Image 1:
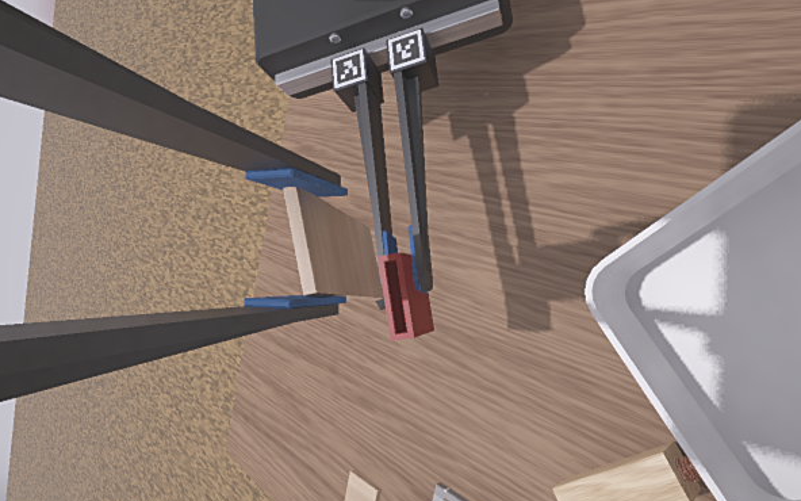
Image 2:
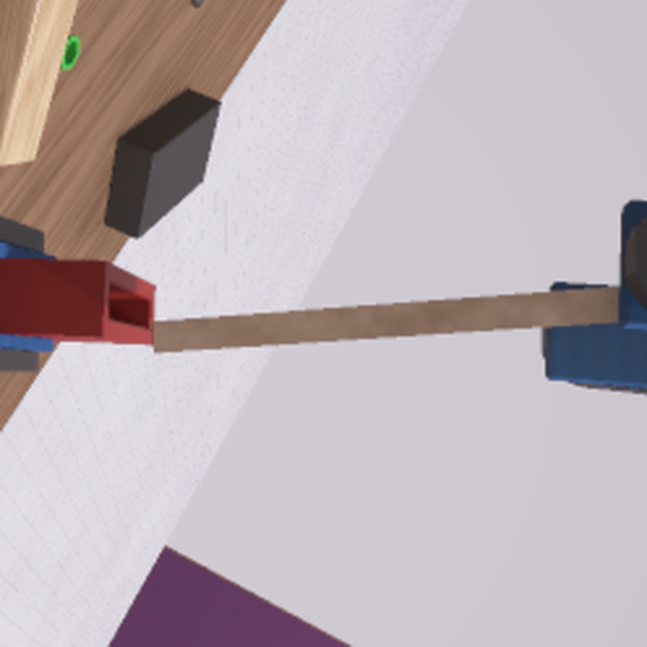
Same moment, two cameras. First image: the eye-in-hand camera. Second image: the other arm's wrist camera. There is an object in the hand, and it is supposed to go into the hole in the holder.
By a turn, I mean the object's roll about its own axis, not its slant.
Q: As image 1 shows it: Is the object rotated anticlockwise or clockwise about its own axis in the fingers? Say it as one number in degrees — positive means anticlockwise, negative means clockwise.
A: 14
